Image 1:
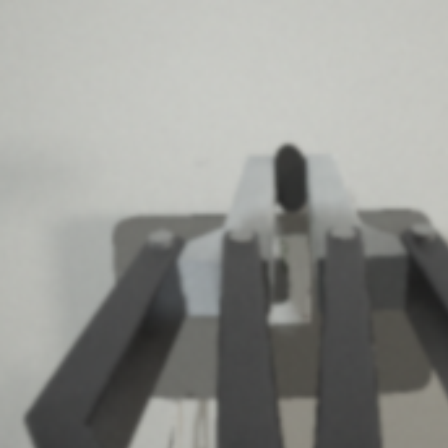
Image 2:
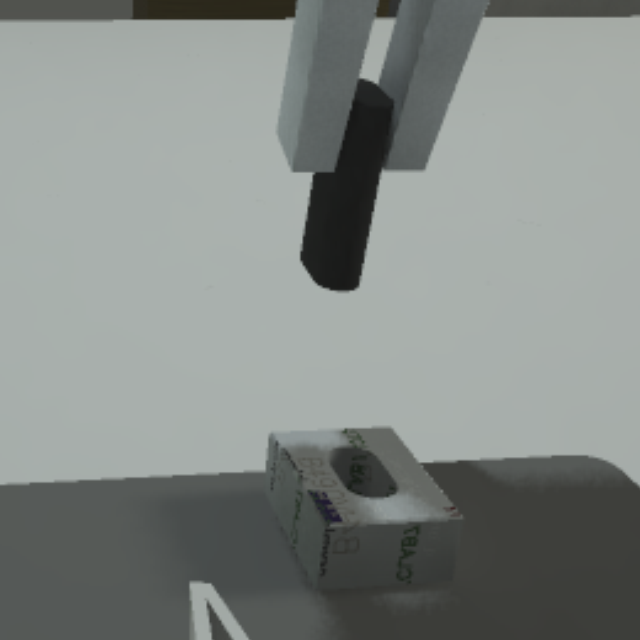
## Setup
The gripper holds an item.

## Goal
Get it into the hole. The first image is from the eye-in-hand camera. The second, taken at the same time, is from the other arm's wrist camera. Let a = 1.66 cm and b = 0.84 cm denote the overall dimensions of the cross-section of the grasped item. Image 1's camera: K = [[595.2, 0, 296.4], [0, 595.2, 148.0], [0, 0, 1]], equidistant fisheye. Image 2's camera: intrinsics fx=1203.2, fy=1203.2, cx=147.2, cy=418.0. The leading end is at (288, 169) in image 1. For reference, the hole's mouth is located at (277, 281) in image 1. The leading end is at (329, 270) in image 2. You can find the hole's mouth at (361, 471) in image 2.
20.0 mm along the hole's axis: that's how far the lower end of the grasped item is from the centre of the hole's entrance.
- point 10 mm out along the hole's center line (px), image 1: (276, 286)
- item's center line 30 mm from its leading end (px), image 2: (357, 109)
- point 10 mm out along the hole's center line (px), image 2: (369, 415)
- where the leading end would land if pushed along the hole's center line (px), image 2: (317, 371)
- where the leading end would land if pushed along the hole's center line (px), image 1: (288, 170)
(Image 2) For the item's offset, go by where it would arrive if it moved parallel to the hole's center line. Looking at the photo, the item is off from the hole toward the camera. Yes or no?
No
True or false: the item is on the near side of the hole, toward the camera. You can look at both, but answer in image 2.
False
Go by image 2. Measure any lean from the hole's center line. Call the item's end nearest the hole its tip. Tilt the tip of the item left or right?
Right
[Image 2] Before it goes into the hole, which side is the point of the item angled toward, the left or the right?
It's angled toward the left.
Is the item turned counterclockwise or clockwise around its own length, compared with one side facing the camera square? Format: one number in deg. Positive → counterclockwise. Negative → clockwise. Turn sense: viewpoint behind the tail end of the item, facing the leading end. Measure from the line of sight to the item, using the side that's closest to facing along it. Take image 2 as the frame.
22
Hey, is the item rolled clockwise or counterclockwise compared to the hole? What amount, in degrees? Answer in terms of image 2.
0°
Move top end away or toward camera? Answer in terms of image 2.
away
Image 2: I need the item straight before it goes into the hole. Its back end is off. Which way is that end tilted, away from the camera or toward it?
Toward the camera.
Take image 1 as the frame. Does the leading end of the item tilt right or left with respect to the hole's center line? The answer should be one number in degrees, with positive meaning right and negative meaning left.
-1
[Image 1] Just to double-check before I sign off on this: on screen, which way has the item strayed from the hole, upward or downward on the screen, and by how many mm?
Upward, 39 mm
